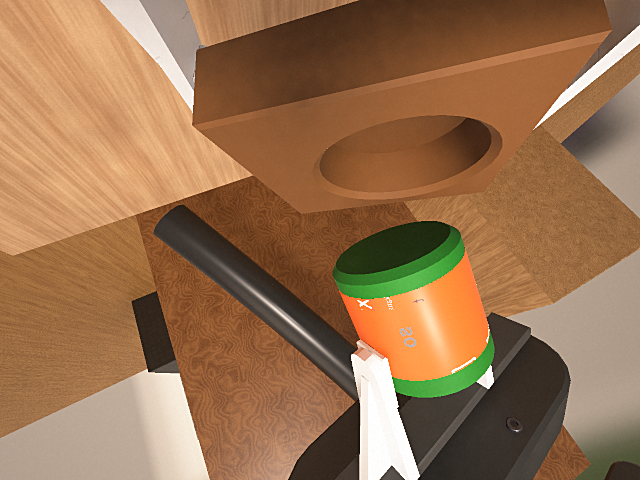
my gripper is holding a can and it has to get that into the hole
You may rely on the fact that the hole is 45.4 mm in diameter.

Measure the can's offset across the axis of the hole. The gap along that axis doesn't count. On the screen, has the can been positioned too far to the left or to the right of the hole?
It has been positioned too far to the left.
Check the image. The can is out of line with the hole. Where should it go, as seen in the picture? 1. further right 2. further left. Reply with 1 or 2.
1
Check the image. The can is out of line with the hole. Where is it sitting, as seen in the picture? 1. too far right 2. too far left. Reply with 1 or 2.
2
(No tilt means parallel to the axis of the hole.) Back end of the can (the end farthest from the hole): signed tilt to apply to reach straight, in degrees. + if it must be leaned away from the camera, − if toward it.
-30°
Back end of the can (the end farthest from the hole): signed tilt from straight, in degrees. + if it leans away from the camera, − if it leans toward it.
30°
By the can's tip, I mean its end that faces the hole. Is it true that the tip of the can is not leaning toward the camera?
No
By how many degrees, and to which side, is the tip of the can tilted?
13° to the left
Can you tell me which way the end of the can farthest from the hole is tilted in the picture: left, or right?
Right
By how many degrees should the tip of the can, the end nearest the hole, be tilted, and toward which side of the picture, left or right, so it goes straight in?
13° to the right
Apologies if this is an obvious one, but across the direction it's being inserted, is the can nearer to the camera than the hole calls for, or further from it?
further
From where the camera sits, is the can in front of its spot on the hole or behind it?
behind
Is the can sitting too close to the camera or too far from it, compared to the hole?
Too far
